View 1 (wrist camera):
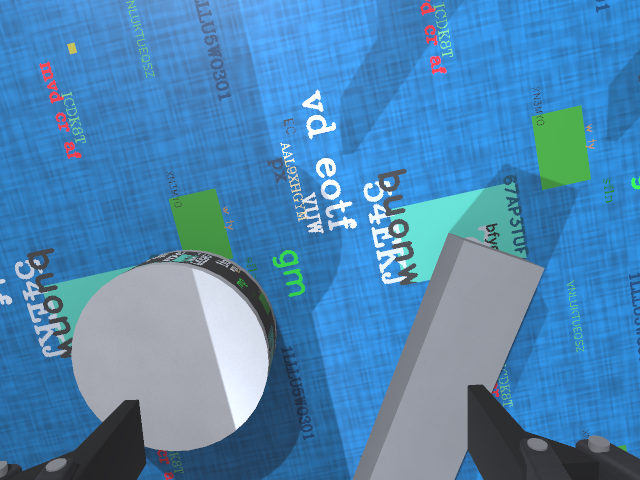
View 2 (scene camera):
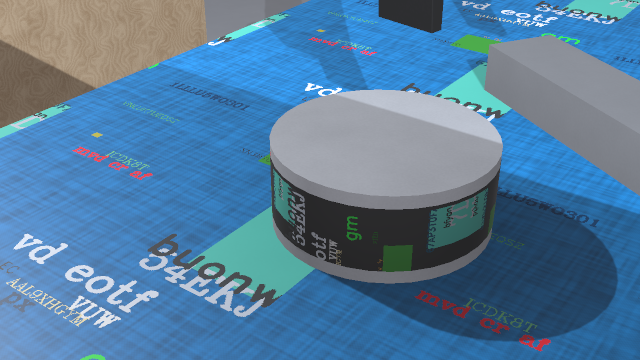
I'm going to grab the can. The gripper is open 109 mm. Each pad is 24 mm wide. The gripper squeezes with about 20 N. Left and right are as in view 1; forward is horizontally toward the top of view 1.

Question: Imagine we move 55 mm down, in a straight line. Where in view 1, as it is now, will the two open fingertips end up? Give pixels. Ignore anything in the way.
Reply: (190, 363) and (428, 352)

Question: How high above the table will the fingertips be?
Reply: 24 mm

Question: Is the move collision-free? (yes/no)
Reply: no

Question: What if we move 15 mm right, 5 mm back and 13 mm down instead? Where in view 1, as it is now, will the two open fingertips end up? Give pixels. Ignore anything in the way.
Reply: (199, 425) and (497, 412)

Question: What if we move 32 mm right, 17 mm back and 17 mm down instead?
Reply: (247, 448) and (535, 436)

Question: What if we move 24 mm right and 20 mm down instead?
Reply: (225, 402) and (513, 389)

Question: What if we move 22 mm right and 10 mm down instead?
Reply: (215, 415) and (519, 402)

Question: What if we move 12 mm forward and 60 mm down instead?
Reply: (192, 334) and (427, 323)

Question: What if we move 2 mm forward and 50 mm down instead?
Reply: (186, 363) and (431, 352)

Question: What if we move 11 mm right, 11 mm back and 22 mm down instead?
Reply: (194, 425) and (475, 412)

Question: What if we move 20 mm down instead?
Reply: (163, 402) and (451, 390)
